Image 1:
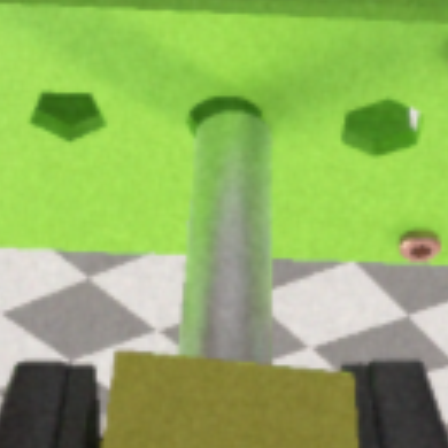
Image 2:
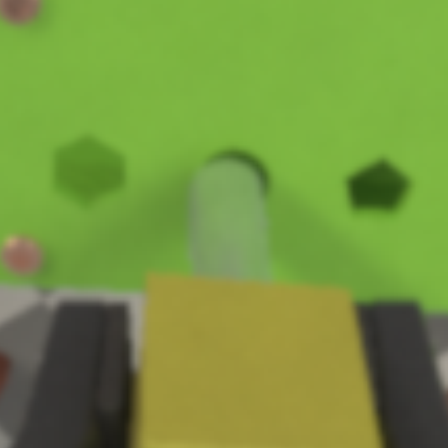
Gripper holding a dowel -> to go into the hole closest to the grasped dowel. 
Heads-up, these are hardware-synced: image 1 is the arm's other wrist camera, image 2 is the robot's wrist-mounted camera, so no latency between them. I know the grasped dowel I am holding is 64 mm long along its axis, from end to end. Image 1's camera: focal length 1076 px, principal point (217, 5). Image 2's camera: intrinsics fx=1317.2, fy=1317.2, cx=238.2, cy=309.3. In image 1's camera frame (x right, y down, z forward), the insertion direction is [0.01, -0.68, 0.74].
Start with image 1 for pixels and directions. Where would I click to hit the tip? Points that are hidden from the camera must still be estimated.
(234, 139)

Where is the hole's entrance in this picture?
(225, 122)

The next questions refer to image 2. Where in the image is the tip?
(226, 191)

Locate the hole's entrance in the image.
(234, 182)

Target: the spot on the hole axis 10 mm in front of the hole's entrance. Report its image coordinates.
(233, 217)

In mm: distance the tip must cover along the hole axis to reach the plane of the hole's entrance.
2.7 mm

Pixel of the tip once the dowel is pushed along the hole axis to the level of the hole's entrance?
(226, 182)

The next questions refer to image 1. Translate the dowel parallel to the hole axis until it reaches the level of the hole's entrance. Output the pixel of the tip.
(234, 122)

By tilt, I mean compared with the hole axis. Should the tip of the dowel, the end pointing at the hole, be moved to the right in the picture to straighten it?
No

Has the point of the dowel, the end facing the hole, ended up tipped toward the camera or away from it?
Away from it

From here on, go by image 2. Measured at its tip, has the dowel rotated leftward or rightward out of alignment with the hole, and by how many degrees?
Leftward, 2°

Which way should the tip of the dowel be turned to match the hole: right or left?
Right
